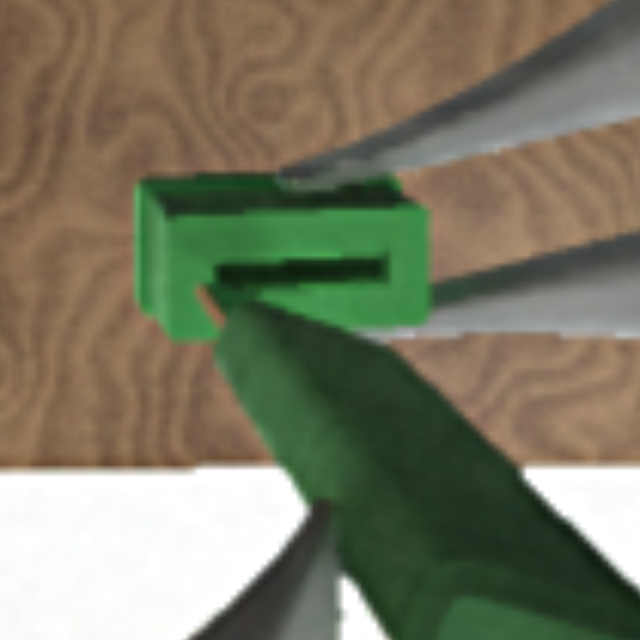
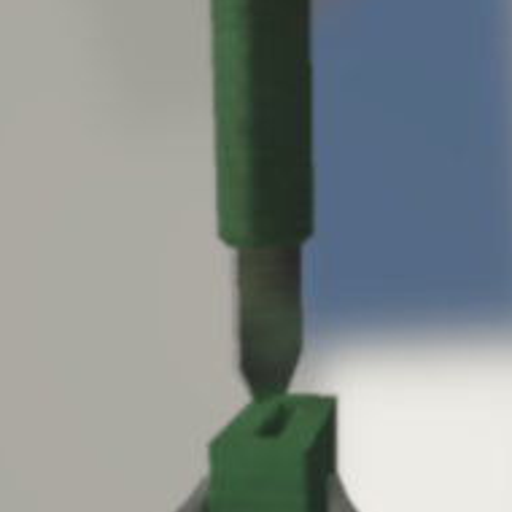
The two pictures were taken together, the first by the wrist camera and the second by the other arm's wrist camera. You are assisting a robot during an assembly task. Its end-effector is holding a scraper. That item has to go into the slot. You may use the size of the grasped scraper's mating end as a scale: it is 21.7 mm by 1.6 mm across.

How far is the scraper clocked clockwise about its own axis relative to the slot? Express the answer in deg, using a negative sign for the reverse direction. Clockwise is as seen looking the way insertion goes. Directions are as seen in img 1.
22

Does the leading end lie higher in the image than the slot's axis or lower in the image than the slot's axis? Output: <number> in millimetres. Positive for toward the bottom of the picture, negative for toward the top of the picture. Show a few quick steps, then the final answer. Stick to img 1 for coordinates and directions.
Leading end at x=261, y=301, slot at x=302, y=272
Gap along the axis ≈ 2.1 mm
Pushed straight in, it lands at x=259, y=297
Its miss has a component of 21.4 px toward the bottom of the picture
Scale that way ≈ 7.01 px/mm
Offset = 21.4 / 7.01 = 3.1 mm
So: 3.1

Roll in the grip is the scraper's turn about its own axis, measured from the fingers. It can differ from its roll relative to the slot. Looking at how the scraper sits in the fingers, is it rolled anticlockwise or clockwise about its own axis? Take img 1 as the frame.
clockwise

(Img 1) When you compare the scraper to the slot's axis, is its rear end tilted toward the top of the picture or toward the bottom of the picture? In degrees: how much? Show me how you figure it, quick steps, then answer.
Leading end at x=261, y=301
50 mm back along its center line: x=343, y=400
If it were straight, that would be at x=343, y=400
The difference has a component of 0.0 px toward the top of the picture
At about 8.84 px/mm, that's 0.0 / 8.84 = 0.0 mm
Its rear end leans asin(0.0 / 50) = 0° that way
So: 0°

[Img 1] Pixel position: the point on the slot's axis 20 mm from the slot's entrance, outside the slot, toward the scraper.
x=333, y=304

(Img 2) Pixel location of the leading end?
x=271, y=398

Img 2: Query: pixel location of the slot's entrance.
x=280, y=417

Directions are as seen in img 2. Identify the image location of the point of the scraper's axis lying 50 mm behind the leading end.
x=265, y=145

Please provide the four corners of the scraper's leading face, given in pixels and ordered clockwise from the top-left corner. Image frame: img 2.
x=253, y=403, x=284, y=392, x=287, y=392, x=257, y=404

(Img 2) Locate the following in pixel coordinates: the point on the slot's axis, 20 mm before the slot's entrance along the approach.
x=278, y=314

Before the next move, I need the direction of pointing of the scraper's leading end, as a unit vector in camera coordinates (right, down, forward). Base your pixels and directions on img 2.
[0.02, 0.99, 0.11]

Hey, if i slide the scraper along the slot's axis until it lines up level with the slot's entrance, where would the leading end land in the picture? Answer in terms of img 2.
x=271, y=408
